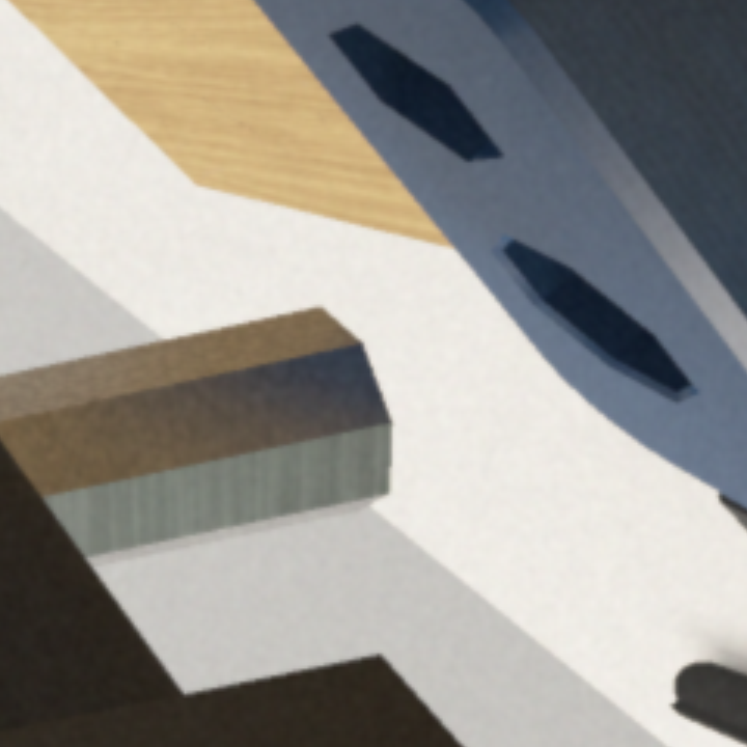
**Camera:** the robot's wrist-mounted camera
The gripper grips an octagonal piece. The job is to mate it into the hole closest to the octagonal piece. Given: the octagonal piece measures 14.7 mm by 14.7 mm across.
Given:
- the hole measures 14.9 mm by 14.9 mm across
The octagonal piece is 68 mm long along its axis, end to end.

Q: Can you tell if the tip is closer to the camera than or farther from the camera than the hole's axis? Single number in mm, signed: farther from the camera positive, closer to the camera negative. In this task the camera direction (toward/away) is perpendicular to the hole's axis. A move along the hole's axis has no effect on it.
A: +2.8

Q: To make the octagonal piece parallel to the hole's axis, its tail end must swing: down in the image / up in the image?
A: Down

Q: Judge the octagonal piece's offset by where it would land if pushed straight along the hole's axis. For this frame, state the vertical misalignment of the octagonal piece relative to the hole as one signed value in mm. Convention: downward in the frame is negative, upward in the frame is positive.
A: +6.6 mm

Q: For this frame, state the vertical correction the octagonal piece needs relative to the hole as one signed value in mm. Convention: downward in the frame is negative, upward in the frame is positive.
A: -6.6 mm

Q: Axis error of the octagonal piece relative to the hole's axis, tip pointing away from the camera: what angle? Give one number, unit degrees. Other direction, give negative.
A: +20

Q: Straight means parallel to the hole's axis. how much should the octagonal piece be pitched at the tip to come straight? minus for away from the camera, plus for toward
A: +20°

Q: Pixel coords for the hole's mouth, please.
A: (590, 318)

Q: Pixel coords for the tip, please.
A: (339, 409)

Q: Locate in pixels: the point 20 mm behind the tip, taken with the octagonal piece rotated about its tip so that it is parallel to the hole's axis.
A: (133, 590)

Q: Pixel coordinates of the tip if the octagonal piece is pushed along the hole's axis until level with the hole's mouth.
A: (506, 261)

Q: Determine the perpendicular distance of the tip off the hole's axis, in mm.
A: 7.2 mm
